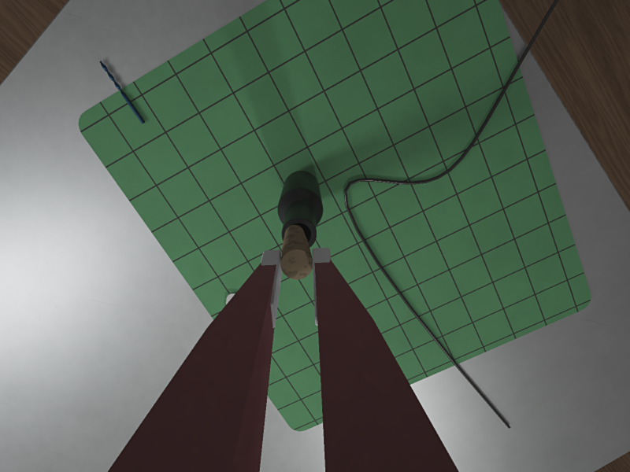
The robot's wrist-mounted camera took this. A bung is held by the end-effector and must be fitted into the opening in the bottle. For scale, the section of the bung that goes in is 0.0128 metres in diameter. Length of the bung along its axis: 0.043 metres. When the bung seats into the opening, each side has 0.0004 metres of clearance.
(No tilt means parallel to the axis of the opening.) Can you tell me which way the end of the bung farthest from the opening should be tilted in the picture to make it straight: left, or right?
Left

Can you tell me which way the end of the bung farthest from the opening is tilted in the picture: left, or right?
Right

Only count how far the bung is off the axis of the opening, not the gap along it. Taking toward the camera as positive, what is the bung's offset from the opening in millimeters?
4 mm

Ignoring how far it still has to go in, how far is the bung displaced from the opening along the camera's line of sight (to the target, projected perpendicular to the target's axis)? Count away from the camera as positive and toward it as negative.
-4 mm

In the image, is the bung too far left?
Yes

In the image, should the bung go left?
No
